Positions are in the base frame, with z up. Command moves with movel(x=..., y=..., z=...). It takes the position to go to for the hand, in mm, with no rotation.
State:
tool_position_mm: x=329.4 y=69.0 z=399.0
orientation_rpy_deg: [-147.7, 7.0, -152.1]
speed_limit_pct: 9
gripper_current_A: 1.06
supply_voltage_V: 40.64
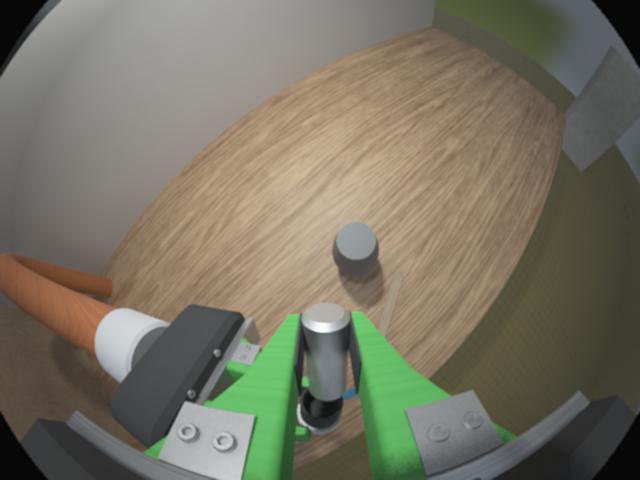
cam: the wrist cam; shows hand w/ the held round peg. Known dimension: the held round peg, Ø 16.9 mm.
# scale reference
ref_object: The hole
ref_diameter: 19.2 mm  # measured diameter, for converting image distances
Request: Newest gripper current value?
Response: 1.06 A
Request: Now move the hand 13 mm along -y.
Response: movel(x=329.4, y=56.0, z=399.0)
